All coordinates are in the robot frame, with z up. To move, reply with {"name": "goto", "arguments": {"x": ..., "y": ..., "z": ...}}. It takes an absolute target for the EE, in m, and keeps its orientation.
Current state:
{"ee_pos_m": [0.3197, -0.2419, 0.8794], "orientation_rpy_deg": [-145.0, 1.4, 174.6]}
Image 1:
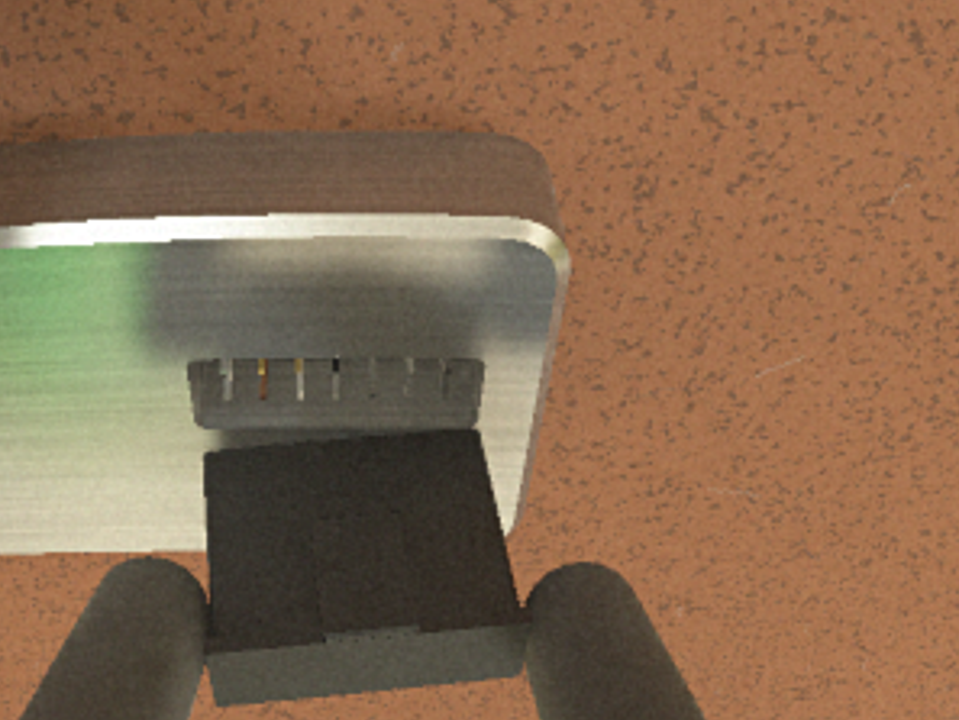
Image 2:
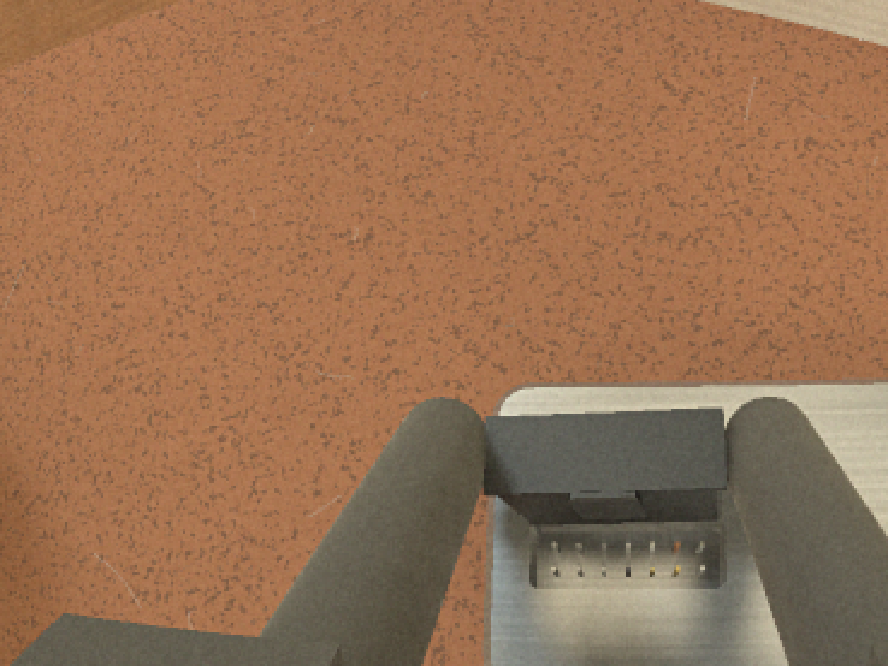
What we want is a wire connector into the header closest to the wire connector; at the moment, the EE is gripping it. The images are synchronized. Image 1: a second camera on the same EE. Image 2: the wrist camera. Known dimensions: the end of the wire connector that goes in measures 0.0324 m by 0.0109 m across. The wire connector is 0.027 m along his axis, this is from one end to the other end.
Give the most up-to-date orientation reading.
[-145.0, 1.4, 174.6]
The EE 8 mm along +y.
{"name": "goto", "arguments": {"x": 0.3197, "y": -0.2339, "z": 0.8794}}
